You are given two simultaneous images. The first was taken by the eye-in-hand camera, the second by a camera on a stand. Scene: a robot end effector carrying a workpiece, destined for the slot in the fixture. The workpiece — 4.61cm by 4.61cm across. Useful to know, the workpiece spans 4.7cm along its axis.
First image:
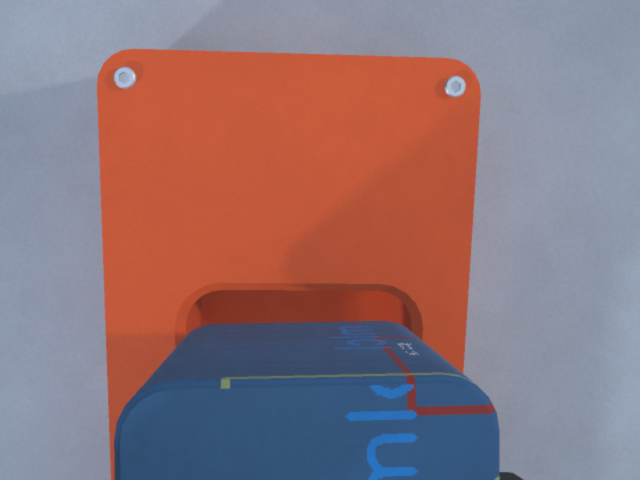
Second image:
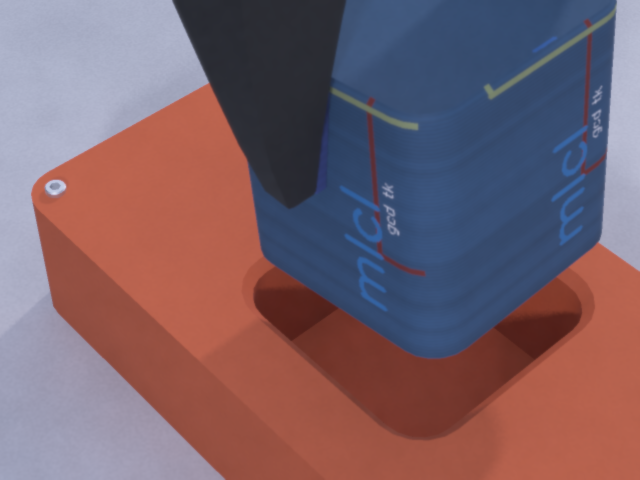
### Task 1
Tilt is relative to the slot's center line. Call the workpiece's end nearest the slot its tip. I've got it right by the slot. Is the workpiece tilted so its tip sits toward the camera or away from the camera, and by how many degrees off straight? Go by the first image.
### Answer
Tip away from the camera, 9°
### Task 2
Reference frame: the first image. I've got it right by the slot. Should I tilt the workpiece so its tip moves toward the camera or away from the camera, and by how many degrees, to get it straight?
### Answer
Tip toward the camera, 9°
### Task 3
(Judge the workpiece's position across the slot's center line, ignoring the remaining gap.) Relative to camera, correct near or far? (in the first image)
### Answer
Near
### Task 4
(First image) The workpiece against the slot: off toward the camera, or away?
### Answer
away
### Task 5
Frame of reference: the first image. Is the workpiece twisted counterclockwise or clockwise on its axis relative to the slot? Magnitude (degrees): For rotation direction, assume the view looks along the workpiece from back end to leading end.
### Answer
1° counterclockwise
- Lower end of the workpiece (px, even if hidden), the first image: (300, 442)
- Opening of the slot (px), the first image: (299, 401)
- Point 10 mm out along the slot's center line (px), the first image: (300, 422)
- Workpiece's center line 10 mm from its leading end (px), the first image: (301, 461)
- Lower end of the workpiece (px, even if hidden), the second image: (429, 240)
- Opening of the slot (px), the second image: (417, 293)
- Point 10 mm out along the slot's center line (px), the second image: (421, 256)
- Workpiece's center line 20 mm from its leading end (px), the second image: (425, 149)
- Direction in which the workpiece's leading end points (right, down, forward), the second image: [0.09, 0.76, 0.64]
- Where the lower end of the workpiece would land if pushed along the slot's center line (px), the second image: (423, 298)
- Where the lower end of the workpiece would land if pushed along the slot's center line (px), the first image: (298, 407)
